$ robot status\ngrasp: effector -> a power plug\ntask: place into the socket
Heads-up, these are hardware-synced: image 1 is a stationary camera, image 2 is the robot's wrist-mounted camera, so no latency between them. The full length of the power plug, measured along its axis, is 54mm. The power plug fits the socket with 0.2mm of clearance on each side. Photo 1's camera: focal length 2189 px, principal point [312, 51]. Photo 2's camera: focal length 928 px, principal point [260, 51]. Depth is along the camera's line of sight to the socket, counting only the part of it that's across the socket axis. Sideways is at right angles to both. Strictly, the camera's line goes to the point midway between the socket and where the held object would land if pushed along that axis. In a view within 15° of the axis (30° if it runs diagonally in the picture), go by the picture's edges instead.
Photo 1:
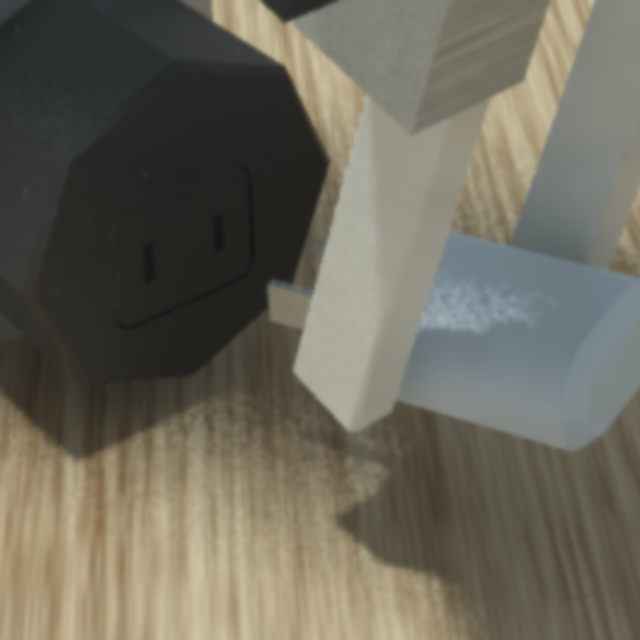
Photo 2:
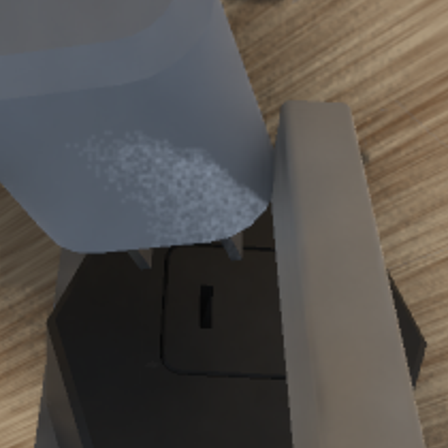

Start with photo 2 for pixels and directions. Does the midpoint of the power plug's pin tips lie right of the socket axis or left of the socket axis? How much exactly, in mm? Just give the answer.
Left, 10.4 mm

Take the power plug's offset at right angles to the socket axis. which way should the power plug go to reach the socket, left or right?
right

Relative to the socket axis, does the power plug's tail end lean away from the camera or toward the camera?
Toward

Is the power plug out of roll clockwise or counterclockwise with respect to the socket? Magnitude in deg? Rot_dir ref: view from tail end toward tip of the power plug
0 degrees

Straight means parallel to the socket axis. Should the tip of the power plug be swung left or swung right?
It should be swung left.

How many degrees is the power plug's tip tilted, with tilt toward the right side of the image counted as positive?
19°
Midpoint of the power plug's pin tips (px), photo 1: [292, 278]
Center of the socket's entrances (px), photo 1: [184, 248]
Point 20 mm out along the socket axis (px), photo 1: [263, 308]
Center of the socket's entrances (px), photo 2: [248, 309]
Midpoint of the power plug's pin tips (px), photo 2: [192, 244]
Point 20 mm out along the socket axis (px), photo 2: [273, 244]
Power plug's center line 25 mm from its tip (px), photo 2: [139, 155]
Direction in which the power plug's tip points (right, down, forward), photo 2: [0.19, 0.58, 0.79]
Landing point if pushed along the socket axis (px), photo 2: [181, 287]
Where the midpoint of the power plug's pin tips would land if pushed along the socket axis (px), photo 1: [238, 239]

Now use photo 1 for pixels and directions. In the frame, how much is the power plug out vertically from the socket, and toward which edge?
6.0 mm, toward the top edge

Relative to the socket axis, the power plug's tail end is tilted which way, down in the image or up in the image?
Up

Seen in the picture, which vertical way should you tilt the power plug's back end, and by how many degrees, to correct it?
Down, 18°
